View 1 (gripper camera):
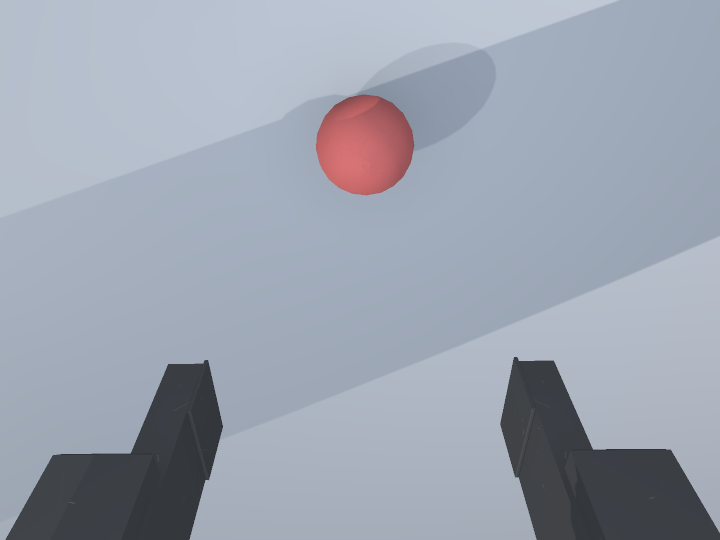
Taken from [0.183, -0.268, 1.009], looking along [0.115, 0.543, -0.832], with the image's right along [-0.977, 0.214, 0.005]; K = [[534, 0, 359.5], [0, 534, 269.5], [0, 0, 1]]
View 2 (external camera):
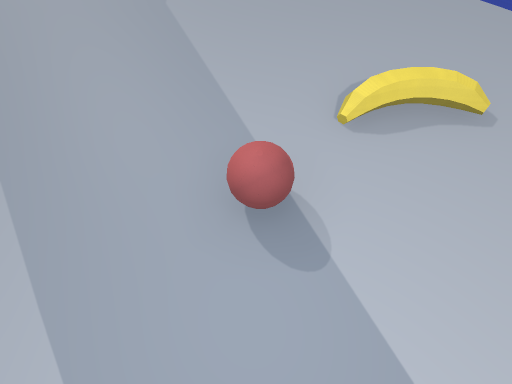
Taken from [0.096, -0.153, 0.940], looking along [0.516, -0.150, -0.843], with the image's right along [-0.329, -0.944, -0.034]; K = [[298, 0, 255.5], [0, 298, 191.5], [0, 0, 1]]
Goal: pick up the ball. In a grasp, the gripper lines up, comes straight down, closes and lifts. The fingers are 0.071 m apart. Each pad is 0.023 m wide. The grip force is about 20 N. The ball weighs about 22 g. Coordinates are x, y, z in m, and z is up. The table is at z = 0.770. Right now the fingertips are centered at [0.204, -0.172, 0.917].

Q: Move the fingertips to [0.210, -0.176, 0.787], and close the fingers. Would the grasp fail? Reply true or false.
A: false

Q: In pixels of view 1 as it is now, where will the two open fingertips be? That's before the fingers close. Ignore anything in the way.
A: [262, 170] and [422, 169]

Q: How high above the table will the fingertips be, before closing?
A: 0.017 m
